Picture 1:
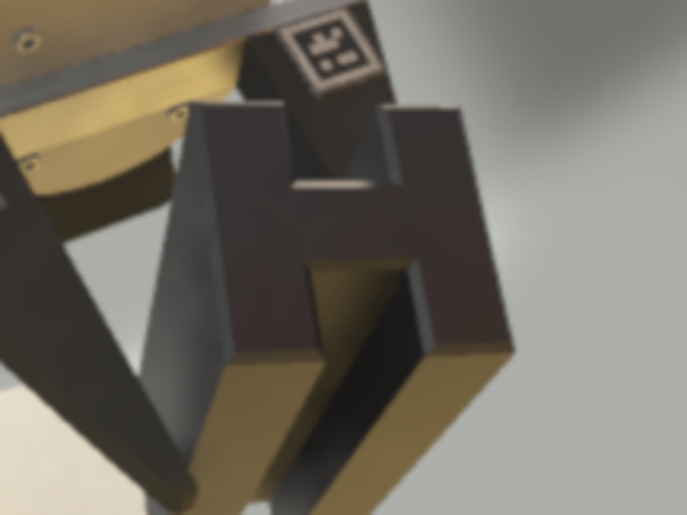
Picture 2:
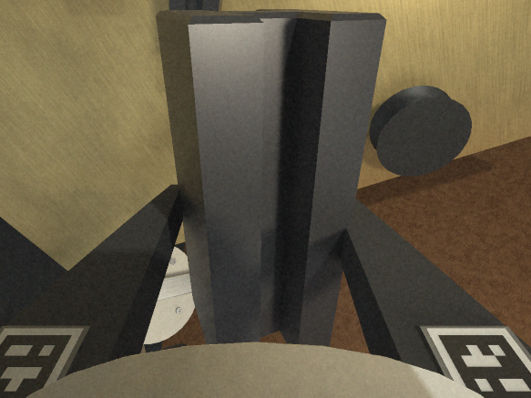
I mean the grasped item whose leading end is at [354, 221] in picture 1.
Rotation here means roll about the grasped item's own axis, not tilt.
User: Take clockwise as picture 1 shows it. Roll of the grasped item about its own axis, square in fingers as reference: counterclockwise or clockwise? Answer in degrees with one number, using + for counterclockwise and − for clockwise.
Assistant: -22
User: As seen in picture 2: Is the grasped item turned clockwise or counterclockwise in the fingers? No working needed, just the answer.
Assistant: counterclockwise
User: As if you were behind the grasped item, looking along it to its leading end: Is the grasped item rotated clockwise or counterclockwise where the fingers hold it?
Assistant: counterclockwise
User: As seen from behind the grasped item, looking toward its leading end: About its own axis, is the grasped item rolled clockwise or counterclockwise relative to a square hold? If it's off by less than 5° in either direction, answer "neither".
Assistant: counterclockwise
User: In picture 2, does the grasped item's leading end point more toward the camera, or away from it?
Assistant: away
